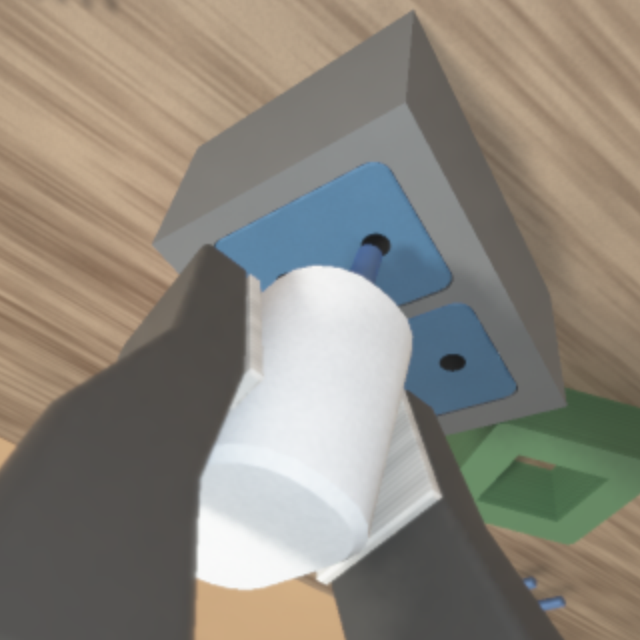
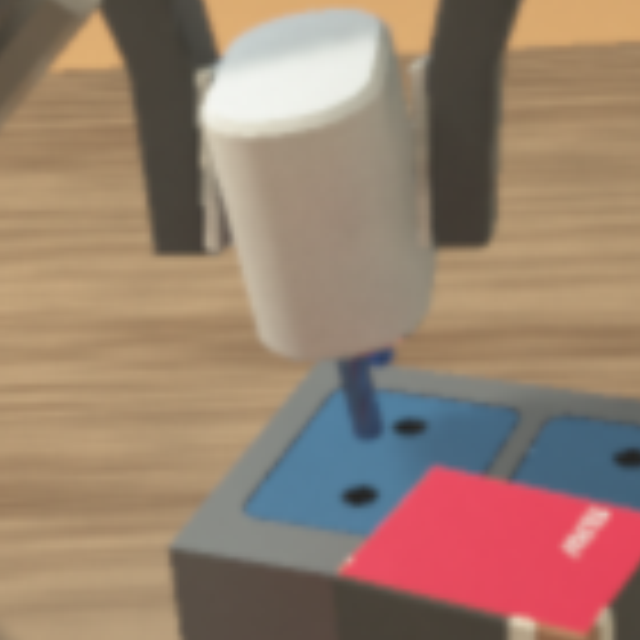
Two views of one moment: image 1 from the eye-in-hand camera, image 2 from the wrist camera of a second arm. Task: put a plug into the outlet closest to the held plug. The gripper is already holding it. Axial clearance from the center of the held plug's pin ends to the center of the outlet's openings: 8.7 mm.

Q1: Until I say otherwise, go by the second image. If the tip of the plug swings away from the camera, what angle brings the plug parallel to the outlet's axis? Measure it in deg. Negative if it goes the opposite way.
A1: -1.4

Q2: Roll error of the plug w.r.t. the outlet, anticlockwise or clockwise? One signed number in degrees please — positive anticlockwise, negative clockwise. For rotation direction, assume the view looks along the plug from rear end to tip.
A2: 16.3

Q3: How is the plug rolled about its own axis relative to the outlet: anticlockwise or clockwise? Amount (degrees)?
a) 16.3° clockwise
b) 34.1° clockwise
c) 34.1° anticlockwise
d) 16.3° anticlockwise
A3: d

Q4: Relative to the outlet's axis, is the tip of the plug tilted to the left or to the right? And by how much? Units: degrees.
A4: right, 7.4°

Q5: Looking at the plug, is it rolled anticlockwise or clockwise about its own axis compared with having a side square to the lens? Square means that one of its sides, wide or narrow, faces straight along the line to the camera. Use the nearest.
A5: clockwise

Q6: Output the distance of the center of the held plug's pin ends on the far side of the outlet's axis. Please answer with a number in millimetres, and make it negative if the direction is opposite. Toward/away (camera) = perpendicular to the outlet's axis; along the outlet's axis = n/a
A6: 3.0

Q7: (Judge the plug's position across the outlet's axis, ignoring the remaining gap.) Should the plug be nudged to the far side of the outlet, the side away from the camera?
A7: No

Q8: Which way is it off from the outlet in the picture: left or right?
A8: Left
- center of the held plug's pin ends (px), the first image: (331, 284)
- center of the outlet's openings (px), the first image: (330, 265)
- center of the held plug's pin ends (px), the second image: (375, 397)
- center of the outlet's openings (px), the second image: (385, 460)
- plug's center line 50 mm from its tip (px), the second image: (300, 77)
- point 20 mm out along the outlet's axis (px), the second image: (375, 336)
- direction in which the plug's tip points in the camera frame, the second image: [0.19, 0.85, 0.49]
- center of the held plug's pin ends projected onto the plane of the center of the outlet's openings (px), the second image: (380, 449)
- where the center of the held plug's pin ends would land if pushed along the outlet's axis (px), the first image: (336, 253)
